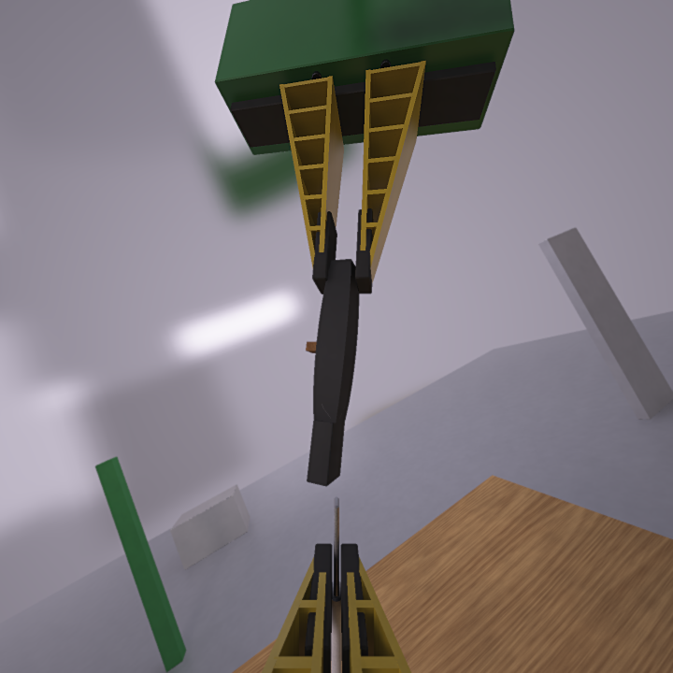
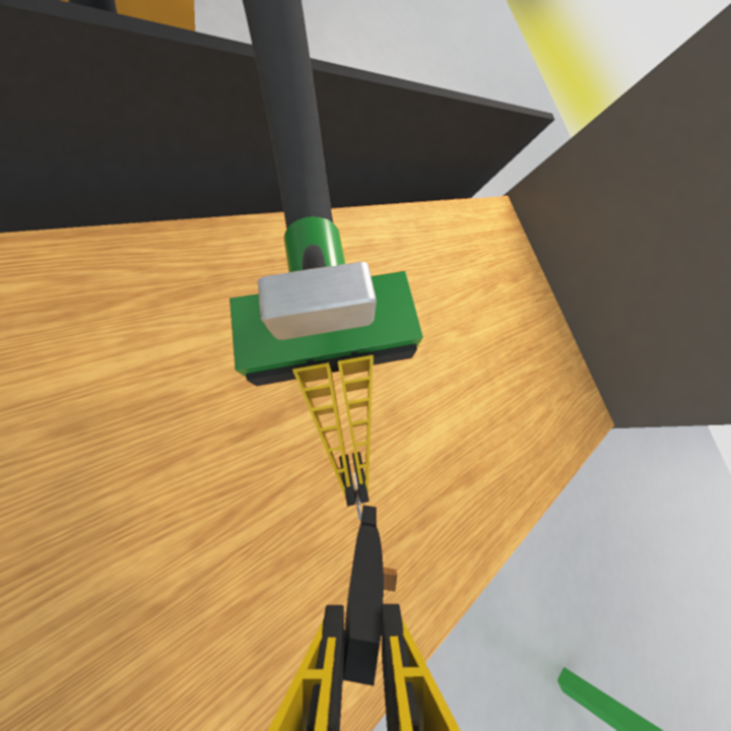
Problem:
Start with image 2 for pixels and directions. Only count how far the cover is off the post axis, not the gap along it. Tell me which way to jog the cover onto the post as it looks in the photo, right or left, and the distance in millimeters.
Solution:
Left, 4.9 millimeters
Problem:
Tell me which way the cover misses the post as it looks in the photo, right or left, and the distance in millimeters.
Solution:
Right, 4.9 millimeters
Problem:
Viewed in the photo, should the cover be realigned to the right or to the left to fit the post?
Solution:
Left
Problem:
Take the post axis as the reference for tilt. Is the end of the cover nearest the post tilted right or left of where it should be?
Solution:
right
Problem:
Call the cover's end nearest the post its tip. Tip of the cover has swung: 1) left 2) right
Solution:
2
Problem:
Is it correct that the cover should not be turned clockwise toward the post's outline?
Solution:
Yes
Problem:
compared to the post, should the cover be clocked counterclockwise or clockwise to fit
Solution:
counterclockwise
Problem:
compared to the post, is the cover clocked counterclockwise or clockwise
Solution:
clockwise
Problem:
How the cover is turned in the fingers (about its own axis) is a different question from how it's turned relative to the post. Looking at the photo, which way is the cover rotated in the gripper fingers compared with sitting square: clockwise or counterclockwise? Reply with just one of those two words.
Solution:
clockwise
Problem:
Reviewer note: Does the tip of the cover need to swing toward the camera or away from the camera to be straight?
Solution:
The tip needs to swing 2° away from the camera.
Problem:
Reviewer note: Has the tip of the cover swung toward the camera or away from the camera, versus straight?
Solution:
The tip has swung 2° toward the camera.
